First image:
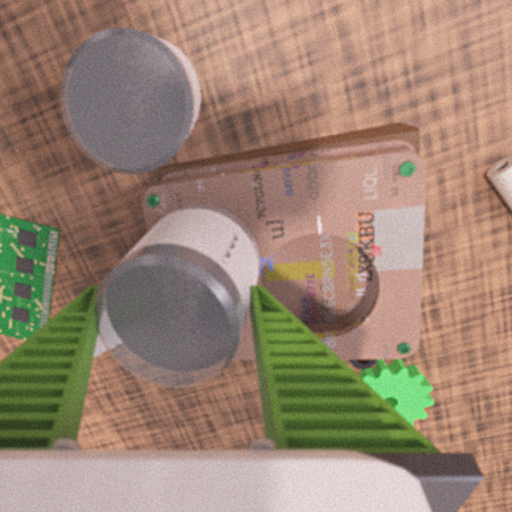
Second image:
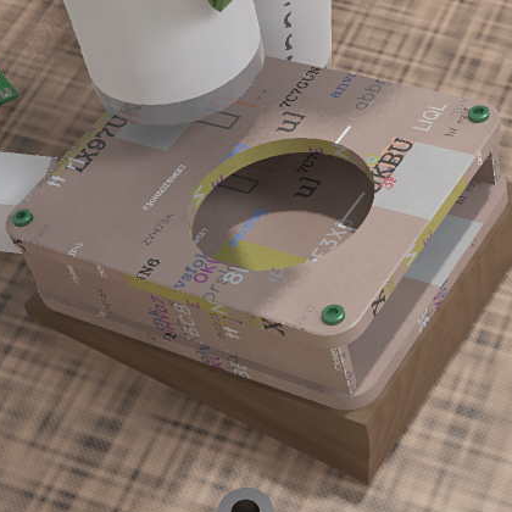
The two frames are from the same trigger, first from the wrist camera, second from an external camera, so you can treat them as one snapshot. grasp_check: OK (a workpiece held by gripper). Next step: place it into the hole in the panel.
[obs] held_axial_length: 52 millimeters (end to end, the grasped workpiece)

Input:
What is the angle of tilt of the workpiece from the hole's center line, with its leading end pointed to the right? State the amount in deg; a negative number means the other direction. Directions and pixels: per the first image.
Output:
-2

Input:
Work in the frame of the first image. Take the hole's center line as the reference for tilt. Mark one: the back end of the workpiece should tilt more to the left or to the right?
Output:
left

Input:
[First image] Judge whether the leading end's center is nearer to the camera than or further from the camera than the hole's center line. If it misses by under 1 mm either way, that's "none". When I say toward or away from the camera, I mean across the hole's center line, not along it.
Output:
Nearer

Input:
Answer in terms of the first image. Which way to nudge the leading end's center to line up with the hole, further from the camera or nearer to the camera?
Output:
Further

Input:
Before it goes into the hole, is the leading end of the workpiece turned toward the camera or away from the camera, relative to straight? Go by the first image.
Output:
away

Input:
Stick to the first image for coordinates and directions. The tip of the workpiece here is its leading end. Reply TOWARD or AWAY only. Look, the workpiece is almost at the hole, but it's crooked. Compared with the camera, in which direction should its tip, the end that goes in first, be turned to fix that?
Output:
TOWARD
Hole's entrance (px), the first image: (317, 289)
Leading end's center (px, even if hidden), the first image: (203, 259)
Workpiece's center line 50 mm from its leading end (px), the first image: (164, 326)
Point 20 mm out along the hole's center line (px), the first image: (314, 314)
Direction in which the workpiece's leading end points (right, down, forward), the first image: [0.23, -0.47, 0.85]
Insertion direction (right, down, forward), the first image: [0.26, -0.48, 0.83]
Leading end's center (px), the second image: (181, 75)
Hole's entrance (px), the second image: (279, 201)
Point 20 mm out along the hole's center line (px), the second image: (260, 132)
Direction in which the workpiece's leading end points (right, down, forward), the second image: [0.15, 0.60, 0.78]
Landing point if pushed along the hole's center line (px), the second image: (194, 113)
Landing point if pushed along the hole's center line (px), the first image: (210, 247)
